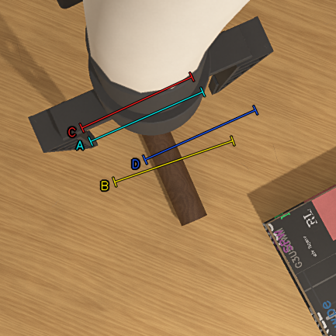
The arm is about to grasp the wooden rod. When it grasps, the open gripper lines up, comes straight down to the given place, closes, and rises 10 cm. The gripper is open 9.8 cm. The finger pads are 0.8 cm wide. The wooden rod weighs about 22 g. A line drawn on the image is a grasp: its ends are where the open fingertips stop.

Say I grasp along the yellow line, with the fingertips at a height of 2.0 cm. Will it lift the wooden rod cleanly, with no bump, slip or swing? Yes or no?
No
